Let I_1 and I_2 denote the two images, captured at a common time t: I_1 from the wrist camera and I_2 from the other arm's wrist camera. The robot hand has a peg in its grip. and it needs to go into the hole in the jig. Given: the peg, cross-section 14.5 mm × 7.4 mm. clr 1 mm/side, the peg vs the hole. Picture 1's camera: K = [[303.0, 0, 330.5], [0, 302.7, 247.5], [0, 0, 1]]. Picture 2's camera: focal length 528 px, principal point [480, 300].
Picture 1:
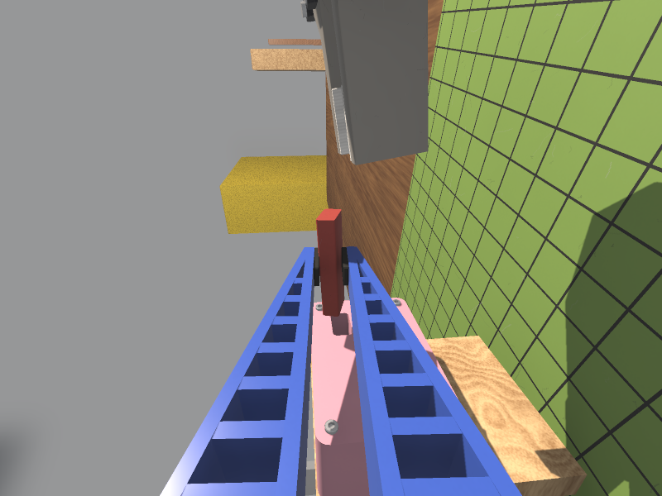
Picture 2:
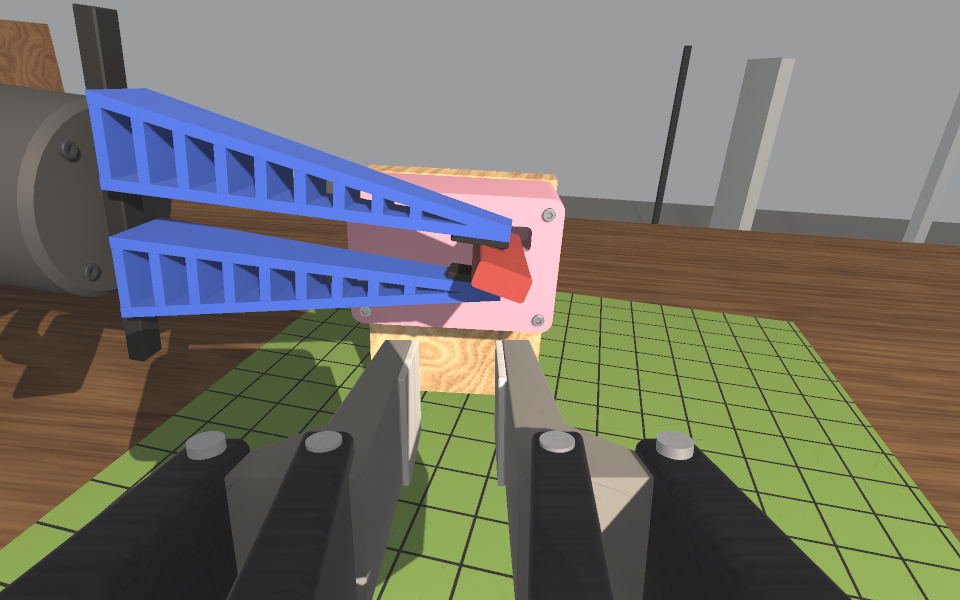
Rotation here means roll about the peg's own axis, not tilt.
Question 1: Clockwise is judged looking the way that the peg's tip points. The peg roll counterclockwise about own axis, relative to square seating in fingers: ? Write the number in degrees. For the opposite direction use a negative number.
-14

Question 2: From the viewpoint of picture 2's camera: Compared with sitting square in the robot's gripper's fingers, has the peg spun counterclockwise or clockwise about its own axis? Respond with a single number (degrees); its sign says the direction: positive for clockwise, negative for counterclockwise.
14
